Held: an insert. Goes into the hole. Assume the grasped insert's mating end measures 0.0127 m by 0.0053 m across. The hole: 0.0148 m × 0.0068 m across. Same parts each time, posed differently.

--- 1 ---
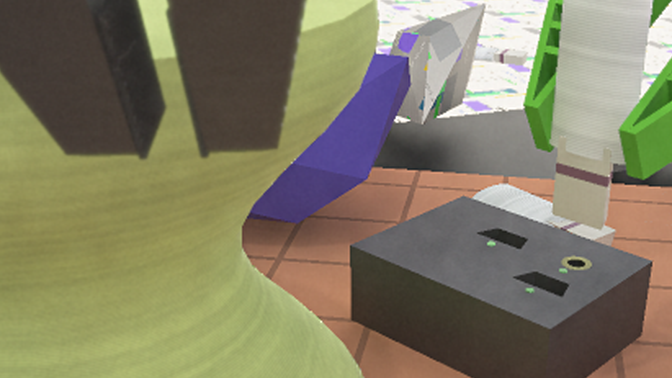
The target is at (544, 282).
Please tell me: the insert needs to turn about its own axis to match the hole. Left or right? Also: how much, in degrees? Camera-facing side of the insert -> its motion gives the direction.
2° left
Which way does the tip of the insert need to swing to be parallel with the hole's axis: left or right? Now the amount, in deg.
0°

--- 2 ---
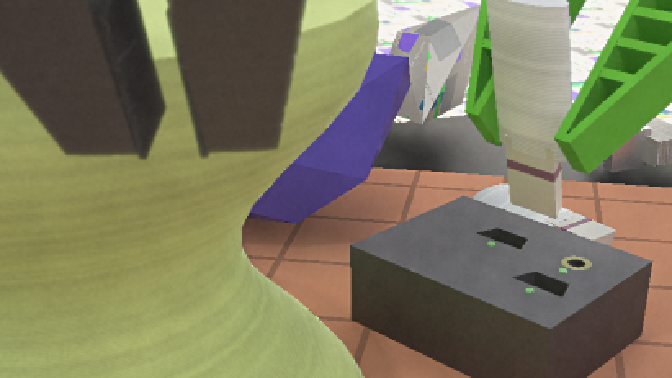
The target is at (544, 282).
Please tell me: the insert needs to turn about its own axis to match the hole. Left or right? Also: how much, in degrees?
0°
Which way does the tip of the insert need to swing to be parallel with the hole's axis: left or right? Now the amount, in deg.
7° left

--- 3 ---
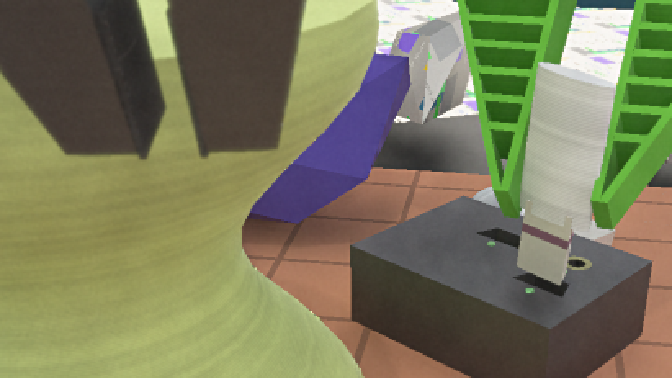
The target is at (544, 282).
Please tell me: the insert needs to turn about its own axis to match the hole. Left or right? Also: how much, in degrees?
2° left
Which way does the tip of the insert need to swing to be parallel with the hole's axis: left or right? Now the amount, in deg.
3° right

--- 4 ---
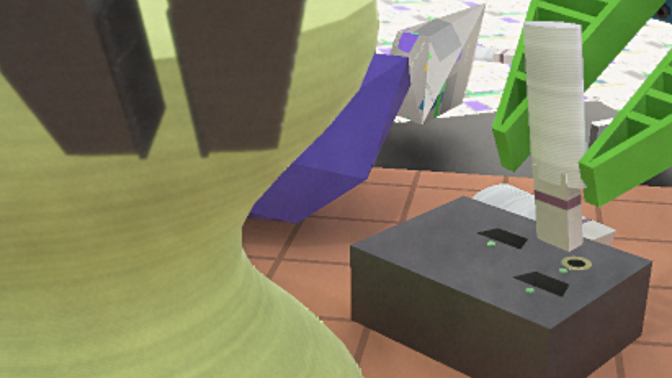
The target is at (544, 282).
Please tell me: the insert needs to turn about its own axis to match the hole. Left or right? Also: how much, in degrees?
20° right
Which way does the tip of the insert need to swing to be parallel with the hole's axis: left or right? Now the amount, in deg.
8° left

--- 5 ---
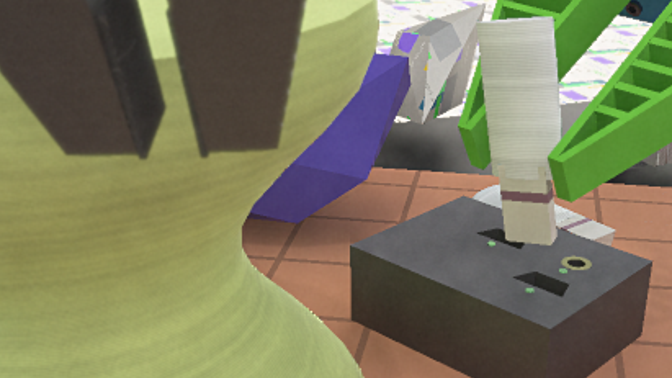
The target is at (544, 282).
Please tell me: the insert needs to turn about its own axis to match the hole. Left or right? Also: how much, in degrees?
3° left
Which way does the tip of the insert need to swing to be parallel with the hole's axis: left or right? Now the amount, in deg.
10° left

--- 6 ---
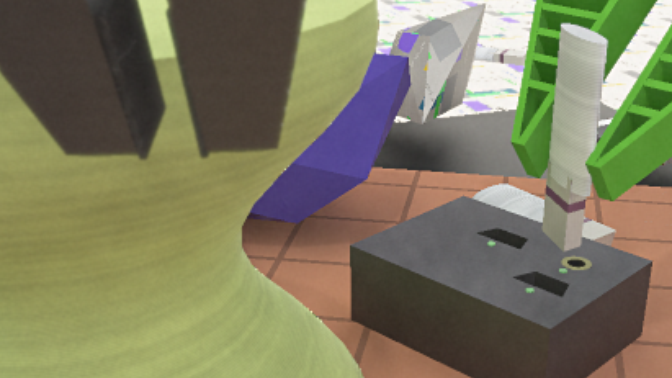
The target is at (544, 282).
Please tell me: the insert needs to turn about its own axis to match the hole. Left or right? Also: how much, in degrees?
32° right
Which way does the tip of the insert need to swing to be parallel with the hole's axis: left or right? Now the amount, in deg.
0°

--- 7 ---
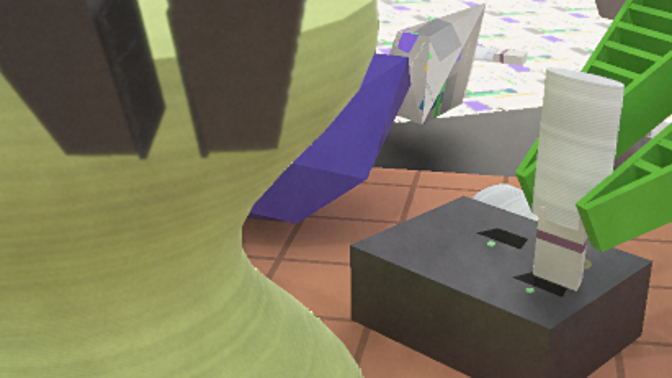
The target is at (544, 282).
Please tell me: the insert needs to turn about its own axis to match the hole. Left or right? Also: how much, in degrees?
2° left
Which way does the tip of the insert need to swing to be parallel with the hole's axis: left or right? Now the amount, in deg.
1° right

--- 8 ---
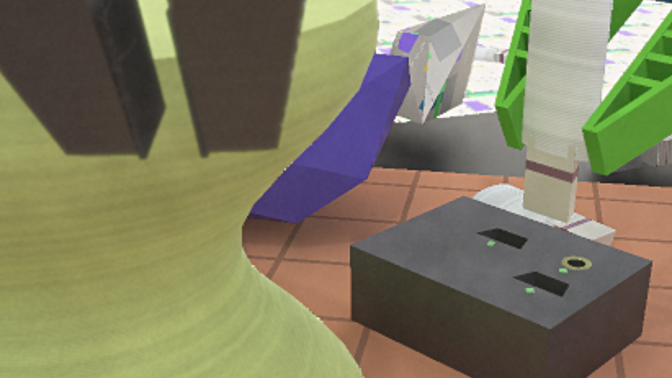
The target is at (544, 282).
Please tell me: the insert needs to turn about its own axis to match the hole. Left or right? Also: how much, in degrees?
0°
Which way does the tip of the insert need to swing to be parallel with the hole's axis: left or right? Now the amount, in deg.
0°
